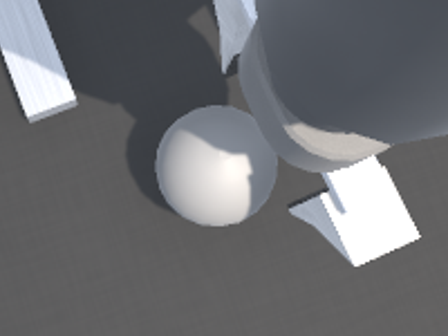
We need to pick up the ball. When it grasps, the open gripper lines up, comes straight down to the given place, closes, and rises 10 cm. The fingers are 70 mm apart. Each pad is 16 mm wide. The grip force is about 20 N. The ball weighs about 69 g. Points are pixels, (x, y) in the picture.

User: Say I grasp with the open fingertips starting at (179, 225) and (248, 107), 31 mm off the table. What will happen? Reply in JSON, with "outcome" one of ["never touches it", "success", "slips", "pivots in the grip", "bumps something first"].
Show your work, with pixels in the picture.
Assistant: Way in: clear.
The fingers overlap it by 29 mm from their tips.
Width at the pads: 60 mm
Once gripped, the pads press on it about 10° from head-on.
Weight: about 69 g
Center of mass: (215, 166), 1 mm horizontally from the middle of where it's gripped
The pads can hold that.
Answer: {"outcome": "success"}
